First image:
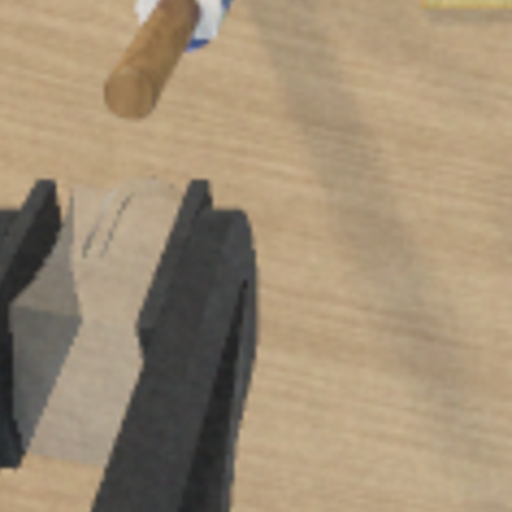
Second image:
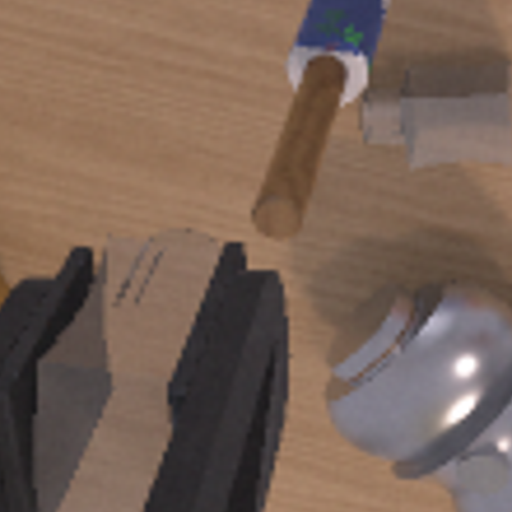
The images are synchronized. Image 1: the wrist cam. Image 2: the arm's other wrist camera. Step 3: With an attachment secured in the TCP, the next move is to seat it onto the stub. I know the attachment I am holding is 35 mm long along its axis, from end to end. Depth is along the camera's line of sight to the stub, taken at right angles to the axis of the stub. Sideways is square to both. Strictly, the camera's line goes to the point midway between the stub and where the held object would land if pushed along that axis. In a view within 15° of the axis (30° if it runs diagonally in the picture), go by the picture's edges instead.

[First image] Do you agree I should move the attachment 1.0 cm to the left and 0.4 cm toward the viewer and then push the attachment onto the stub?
Not yet. Swing the attachment's back end 7.8 deg toward the viewer, pivoting on its leading end. Then make that move, and guide it straight on.
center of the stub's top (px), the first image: (129, 95)
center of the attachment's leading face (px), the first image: (151, 220)
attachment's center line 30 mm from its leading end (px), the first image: (92, 366)
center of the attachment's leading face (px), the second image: (184, 270)
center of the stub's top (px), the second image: (276, 220)
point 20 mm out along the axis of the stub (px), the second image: (244, 314)
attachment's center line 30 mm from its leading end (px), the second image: (118, 423)
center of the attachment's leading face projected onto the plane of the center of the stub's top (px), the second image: (226, 169)
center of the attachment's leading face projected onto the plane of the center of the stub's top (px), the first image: (180, 154)
